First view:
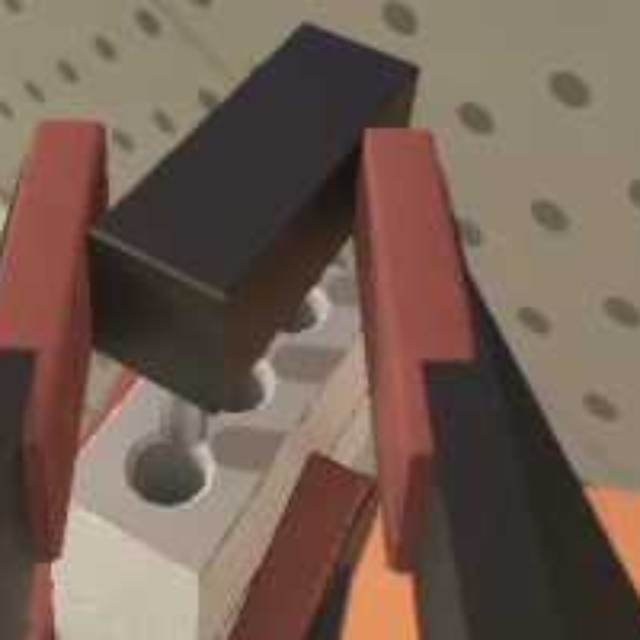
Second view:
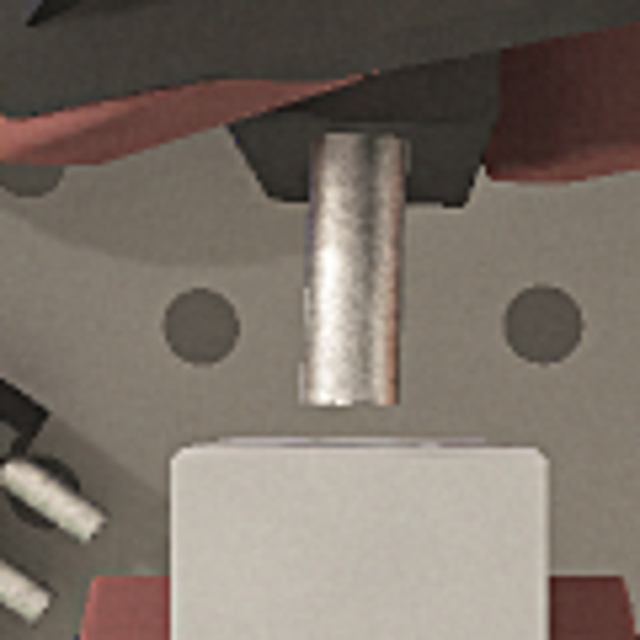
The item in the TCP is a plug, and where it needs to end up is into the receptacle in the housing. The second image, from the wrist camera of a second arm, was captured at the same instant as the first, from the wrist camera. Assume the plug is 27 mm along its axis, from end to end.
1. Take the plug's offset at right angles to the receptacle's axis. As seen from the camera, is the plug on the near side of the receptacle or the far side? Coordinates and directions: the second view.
far
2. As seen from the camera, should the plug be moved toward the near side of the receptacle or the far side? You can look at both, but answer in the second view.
near
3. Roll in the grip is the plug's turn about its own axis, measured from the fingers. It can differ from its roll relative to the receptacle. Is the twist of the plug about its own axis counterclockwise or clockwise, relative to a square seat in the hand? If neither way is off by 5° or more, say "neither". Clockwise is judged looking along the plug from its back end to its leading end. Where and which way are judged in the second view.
Clockwise
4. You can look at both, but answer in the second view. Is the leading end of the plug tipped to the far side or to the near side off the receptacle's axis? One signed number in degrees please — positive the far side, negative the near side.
0
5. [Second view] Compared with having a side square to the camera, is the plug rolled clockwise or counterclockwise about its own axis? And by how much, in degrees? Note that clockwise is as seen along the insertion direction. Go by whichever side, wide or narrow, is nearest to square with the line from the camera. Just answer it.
1° clockwise
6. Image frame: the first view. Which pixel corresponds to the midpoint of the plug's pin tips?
[247, 344]
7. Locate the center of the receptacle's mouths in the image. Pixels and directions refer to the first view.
[234, 379]
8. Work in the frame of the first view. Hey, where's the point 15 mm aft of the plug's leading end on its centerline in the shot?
[260, 236]
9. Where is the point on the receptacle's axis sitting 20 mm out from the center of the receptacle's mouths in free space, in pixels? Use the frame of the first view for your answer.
[243, 230]
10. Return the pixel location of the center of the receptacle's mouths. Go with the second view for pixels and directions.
[358, 442]
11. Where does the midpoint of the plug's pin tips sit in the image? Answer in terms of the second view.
[354, 404]
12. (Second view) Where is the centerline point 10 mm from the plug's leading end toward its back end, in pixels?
[360, 223]
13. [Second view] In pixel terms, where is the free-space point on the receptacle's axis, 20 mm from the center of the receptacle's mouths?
[358, 71]
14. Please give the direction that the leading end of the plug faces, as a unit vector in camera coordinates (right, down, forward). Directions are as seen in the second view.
[-0.03, 1.00, -0.04]
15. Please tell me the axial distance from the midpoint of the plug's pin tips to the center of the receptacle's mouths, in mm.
2.1
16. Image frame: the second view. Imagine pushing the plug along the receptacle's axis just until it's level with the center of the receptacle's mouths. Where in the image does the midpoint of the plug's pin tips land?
[354, 441]
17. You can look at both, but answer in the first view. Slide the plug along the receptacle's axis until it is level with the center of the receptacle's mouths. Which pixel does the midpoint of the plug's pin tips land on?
[246, 358]
